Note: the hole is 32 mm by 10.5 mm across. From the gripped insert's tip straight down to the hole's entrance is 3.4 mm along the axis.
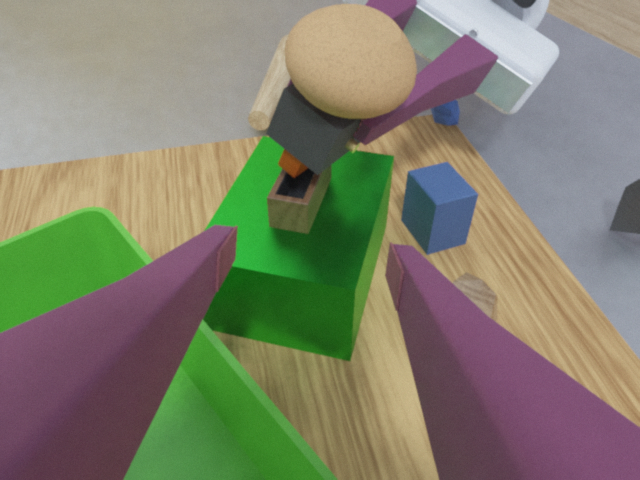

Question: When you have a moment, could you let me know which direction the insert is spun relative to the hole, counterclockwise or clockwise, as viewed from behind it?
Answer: Clockwise
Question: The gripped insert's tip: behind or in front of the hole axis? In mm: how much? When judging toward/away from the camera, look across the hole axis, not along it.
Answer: behind, 5.0 mm
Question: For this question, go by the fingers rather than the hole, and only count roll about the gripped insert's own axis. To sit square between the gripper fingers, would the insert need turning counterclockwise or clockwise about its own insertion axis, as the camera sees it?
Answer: Counterclockwise
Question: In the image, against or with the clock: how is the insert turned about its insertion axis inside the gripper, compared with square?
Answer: with the clock
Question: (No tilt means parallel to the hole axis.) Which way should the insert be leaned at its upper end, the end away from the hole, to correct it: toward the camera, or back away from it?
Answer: Back away from it
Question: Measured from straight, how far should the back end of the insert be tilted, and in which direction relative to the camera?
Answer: 6°, away from the camera
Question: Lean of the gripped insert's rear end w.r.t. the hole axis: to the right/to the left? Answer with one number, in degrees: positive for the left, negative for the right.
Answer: -21
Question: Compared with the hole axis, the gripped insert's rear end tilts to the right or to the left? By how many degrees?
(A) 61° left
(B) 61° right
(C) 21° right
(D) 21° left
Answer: C
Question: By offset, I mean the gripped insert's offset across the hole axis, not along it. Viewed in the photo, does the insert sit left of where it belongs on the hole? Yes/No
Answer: No
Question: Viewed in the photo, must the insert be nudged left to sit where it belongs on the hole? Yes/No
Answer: Yes
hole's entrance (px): (301, 171)
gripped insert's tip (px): (306, 157)
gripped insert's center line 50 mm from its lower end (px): (356, 53)
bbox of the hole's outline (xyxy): [276, 148, 323, 198]
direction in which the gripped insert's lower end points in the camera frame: [-0.36, 0.61, 0.70]
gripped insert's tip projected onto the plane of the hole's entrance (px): (306, 164)
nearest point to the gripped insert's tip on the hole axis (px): (300, 165)
